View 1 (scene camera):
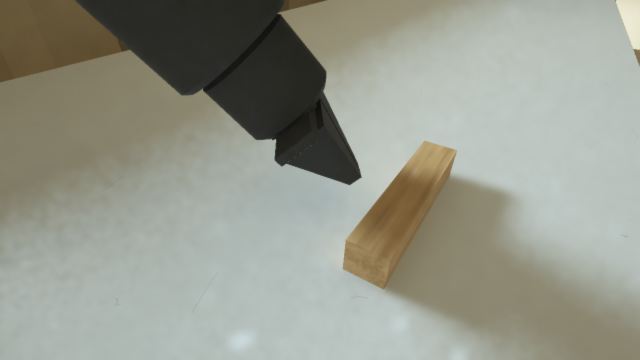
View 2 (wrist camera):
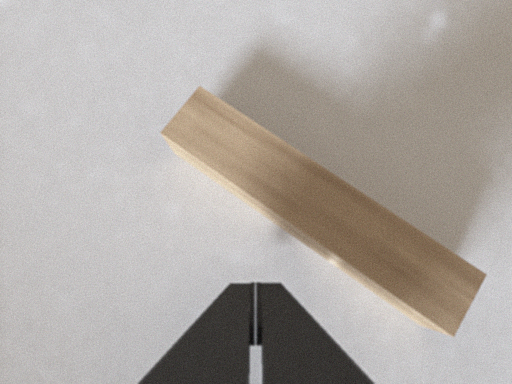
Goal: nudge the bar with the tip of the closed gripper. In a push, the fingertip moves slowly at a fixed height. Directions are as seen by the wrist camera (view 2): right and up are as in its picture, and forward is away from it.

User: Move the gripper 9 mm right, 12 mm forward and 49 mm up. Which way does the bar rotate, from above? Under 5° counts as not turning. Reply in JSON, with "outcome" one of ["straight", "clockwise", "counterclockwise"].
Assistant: {"outcome": "clockwise"}
